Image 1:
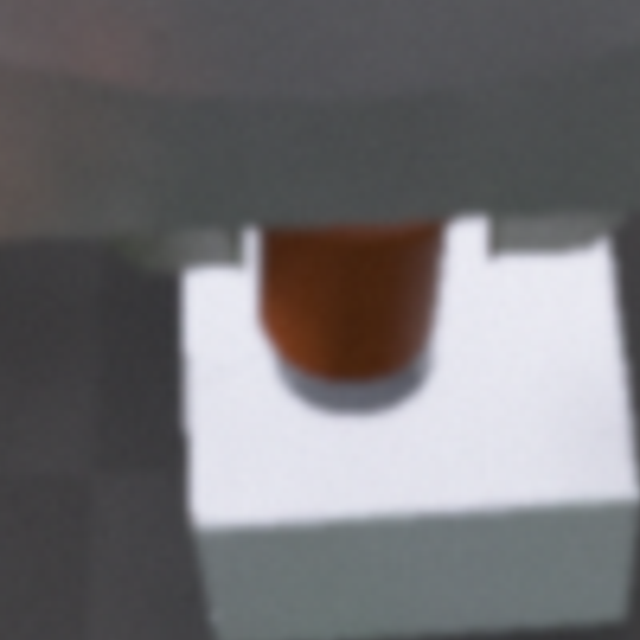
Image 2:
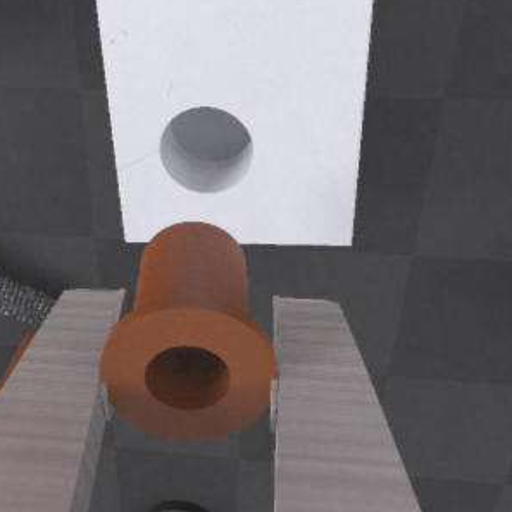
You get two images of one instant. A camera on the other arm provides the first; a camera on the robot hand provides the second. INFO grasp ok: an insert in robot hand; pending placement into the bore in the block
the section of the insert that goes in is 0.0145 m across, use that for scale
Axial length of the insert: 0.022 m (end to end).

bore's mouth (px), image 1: (354, 345)
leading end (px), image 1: (347, 307)
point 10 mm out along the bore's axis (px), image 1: (349, 278)
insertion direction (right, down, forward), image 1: [-0.02, 0.41, 0.91]
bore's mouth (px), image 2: (205, 151)
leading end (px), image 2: (193, 266)
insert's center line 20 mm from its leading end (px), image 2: (188, 364)
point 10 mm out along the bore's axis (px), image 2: (199, 180)
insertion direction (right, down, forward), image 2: [0.13, -0.52, 0.84]
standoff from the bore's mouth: 18.8 mm
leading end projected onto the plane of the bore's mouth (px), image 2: (206, 202)
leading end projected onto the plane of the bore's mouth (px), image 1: (357, 433)
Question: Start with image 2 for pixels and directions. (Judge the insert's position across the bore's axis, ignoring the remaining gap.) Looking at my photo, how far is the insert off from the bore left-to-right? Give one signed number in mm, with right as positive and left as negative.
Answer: +1.7 mm
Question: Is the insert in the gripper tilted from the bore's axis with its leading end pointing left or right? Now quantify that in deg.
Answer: left, 4.5 degrees
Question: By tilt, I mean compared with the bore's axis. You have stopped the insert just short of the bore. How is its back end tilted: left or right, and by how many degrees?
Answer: Right, 4.5°
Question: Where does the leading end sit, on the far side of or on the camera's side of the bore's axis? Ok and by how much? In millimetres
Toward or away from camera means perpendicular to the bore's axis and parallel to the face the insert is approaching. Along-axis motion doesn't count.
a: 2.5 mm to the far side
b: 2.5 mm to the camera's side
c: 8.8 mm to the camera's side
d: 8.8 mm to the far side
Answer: d
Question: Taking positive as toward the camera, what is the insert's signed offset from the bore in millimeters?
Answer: -8.8 mm
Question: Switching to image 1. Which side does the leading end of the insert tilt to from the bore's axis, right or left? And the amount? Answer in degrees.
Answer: left, 4.7 degrees
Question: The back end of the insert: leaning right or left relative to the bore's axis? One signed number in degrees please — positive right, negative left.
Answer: 4.7
